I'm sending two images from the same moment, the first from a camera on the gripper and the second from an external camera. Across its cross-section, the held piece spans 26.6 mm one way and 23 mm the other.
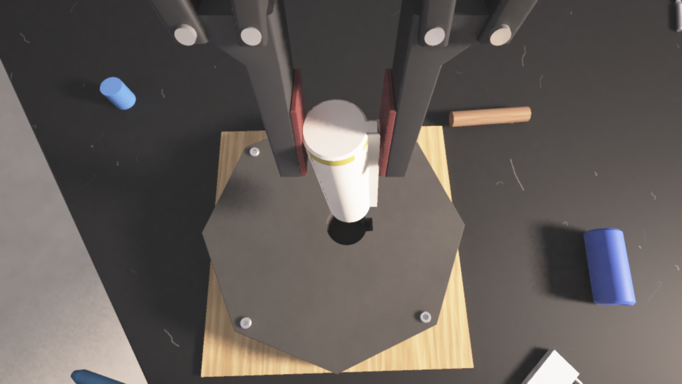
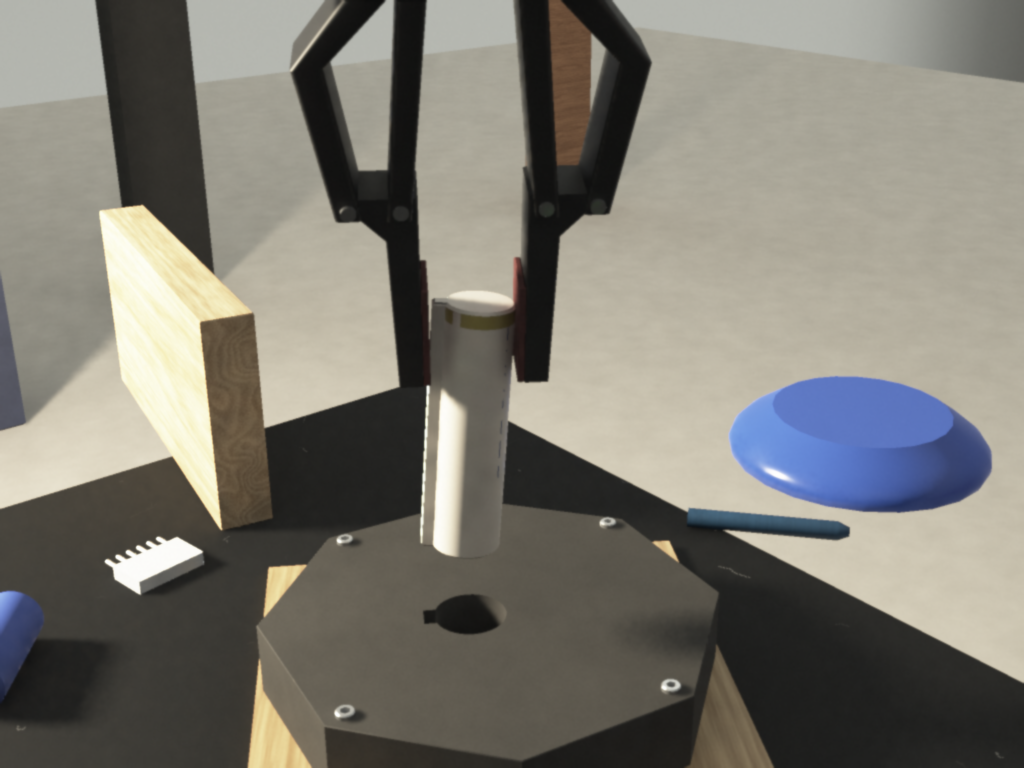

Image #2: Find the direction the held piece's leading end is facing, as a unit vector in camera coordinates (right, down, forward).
[-0.07, 0.92, 0.38]
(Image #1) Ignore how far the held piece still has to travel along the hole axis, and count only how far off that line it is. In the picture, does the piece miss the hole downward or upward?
It misses upward in the picture.
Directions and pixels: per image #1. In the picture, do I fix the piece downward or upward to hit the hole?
Fix it downward in the picture.
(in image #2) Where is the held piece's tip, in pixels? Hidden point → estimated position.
(465,543)
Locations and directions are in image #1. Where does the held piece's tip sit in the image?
(349,202)
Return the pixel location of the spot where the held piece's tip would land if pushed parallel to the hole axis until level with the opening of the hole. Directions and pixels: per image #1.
(348,217)
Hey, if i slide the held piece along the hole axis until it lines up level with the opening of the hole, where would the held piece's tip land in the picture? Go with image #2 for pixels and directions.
(467,622)
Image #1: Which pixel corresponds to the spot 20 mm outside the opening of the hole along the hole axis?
(346,216)
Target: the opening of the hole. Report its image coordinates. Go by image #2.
(470,613)
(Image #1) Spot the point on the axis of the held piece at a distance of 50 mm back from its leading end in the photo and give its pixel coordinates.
(342,169)
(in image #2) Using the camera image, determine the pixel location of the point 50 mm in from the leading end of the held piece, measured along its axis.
(473,408)
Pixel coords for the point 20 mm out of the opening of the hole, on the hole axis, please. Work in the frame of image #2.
(469,564)
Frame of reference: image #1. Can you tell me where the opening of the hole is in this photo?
(346,225)
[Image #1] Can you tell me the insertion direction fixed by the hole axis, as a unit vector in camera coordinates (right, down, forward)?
[0.00, 0.32, 0.95]
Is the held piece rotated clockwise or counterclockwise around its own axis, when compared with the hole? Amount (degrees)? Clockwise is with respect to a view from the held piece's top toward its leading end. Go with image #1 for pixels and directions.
Clockwise, 2°
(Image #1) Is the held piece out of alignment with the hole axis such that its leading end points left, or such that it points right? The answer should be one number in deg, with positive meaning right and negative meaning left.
4
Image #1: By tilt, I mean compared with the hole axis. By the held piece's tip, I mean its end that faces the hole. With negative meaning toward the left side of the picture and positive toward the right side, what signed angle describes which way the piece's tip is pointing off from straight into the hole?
+4°
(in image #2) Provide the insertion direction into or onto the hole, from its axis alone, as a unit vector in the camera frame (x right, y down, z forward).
[0.01, 0.92, 0.39]
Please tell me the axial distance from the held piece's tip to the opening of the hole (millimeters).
31.7 mm
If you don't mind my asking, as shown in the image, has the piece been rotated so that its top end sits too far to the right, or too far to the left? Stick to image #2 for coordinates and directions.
Its top end sits 4° too far to the right.
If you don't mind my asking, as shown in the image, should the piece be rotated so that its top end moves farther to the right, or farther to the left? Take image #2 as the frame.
Its top end should move 4° farther to the left.
